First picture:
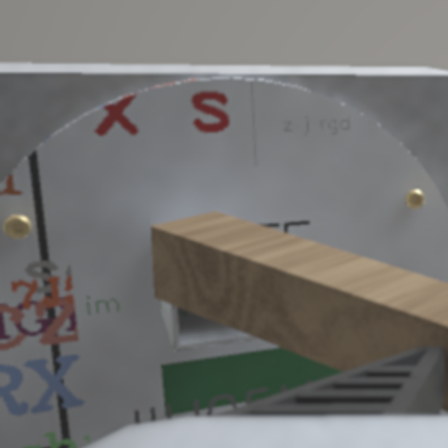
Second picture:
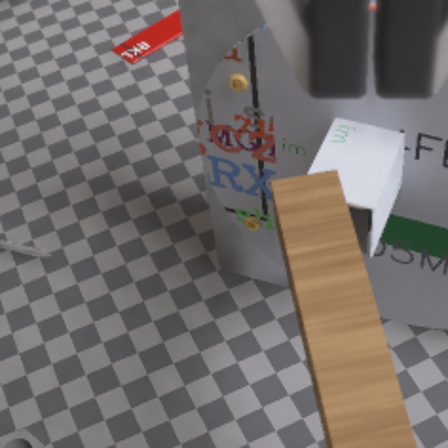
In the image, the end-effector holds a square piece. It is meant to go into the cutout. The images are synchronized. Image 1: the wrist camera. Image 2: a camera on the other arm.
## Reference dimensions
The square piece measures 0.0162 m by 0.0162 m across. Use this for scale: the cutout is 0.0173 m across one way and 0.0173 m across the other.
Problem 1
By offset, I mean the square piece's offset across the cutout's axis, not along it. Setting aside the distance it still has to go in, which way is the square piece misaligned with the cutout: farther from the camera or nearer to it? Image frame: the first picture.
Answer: Nearer

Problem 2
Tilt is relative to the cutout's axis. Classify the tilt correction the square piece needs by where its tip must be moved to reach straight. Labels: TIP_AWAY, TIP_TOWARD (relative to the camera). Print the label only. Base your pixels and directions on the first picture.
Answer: TIP_AWAY

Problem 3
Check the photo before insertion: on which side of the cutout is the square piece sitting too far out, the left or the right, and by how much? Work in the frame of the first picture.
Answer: The left, 1.2 mm

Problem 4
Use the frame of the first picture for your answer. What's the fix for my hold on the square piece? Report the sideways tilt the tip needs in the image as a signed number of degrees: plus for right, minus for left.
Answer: 28°
